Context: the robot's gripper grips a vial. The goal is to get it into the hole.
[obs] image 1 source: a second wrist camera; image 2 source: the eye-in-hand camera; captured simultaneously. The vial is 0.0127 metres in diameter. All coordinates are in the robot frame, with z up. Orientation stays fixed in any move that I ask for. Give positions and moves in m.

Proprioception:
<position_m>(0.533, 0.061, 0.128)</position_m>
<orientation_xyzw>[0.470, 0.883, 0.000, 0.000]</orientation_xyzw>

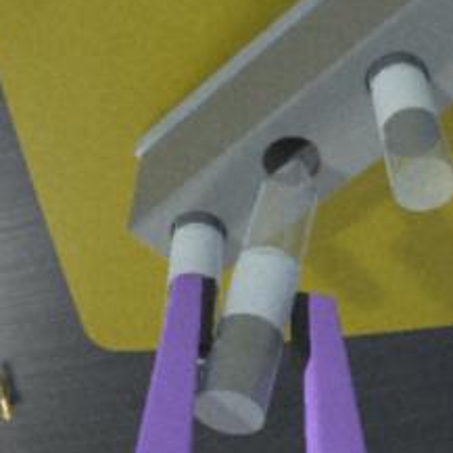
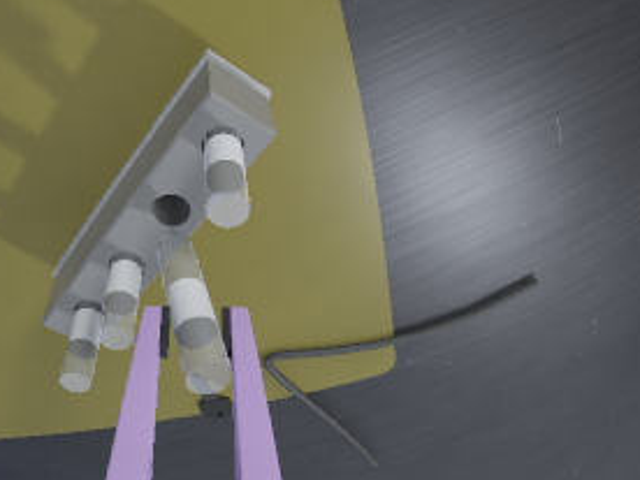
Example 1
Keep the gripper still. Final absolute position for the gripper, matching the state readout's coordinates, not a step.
(0.533, 0.061, 0.128)
